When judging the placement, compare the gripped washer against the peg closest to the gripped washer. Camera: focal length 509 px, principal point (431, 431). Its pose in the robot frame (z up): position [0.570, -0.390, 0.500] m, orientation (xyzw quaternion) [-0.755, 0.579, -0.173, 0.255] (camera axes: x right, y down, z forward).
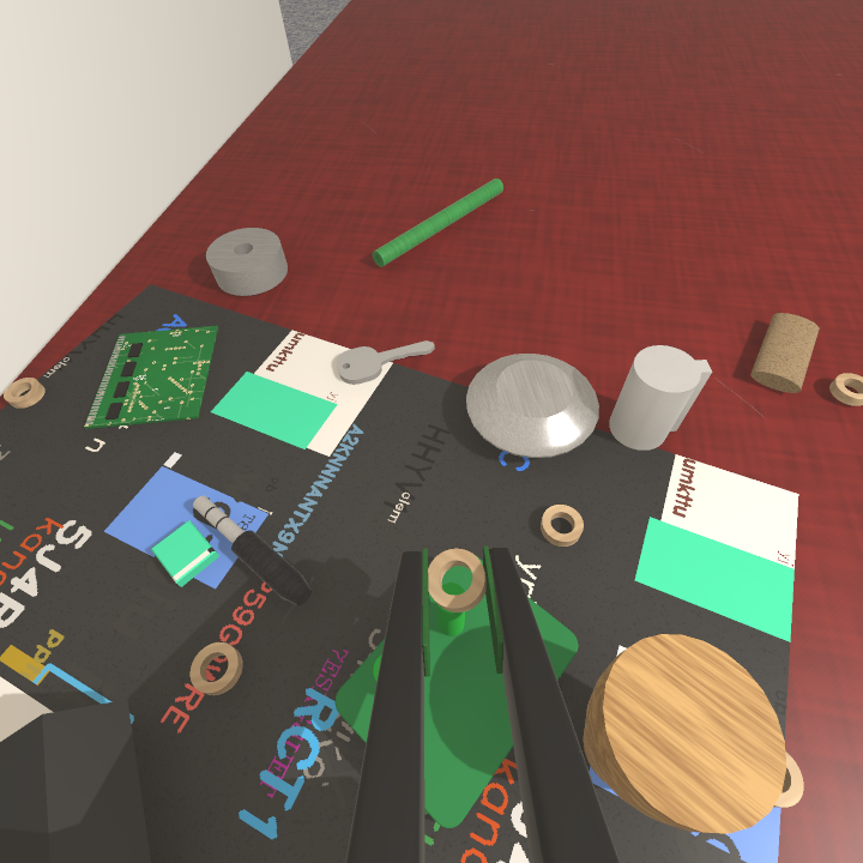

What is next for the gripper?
Tilt the gripped washer's back end 10 deg right and 4 deg away from the camera, pivoting on its bottom. Shift the gripped washer 2.1 mm left and 1.5 mm towards the camera. Then push it straight on.

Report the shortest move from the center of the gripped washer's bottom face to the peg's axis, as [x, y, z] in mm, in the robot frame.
[-2.0, 1.7, 0.0]

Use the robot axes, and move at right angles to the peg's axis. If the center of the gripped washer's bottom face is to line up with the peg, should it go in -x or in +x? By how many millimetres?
2.0 mm -x

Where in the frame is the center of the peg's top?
(451, 597)

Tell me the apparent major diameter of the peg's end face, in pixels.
31

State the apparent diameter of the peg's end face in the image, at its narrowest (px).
30

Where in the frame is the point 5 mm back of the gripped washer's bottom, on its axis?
(455, 577)

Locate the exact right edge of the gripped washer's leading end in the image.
(487, 581)

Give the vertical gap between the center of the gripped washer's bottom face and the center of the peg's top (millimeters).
8.6

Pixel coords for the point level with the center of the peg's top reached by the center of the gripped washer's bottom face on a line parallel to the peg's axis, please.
(458, 592)

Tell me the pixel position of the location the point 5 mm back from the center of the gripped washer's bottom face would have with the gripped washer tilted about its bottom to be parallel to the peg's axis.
(458, 576)
